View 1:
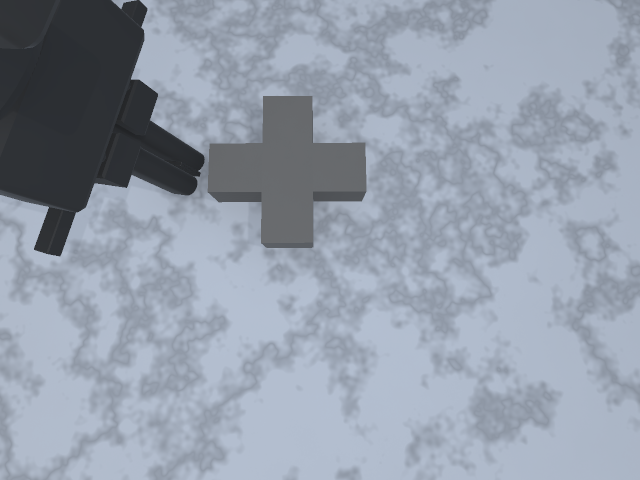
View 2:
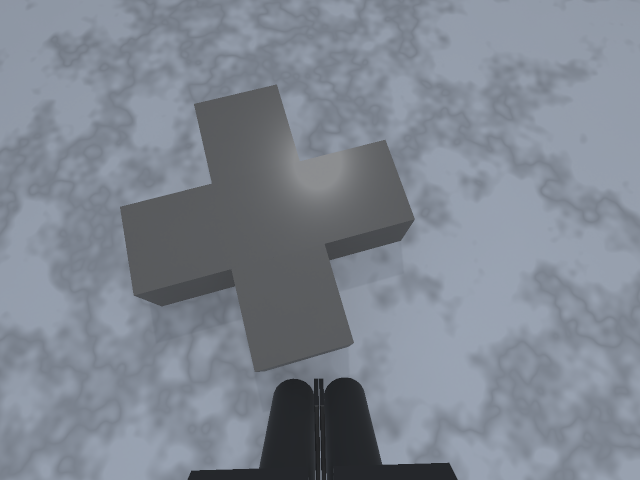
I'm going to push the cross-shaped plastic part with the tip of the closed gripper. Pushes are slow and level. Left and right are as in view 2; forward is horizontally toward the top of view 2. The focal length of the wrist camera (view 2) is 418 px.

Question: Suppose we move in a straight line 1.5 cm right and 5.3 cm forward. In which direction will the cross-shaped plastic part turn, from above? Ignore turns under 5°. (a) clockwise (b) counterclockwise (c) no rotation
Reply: b

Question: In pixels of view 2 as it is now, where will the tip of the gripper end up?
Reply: (364, 246)

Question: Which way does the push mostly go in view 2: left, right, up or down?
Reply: up

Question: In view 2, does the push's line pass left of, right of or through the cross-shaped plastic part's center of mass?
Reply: Right of it
